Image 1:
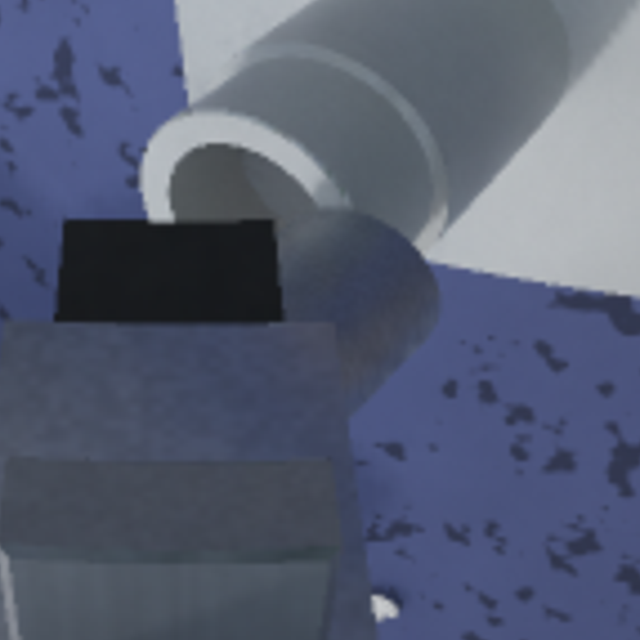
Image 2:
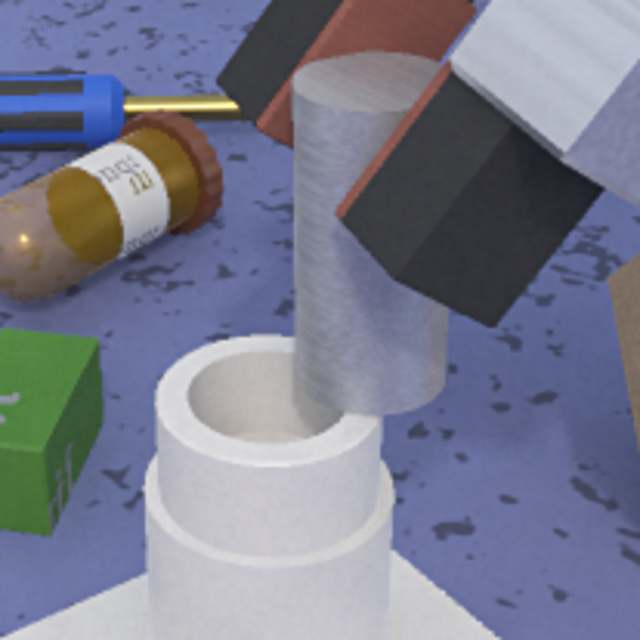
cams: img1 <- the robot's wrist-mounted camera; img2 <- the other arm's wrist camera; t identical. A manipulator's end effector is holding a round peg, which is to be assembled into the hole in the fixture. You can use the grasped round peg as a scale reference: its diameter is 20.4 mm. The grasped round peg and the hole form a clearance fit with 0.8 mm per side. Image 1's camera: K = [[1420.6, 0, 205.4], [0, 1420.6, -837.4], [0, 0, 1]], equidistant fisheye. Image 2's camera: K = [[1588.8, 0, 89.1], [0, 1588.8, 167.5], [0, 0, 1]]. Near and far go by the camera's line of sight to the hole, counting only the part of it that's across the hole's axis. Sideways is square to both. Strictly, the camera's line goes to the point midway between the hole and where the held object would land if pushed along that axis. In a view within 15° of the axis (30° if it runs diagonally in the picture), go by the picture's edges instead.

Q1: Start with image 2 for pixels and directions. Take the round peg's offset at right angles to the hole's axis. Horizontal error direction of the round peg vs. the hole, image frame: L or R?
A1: R

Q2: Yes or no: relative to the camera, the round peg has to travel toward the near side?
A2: Yes

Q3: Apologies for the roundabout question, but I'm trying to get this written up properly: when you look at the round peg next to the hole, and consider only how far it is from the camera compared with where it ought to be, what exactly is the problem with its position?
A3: It's too far from the camera

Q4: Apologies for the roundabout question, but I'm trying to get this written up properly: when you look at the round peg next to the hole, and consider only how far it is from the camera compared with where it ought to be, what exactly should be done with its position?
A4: Move it closer to the camera

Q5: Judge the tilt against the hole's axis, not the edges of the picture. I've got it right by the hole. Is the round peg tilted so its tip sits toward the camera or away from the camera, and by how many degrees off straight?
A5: Tip toward the camera, 2°

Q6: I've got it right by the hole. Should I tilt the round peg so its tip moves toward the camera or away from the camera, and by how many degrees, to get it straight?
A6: Tip away from the camera, 2°

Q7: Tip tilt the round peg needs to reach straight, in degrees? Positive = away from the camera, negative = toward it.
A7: +2°
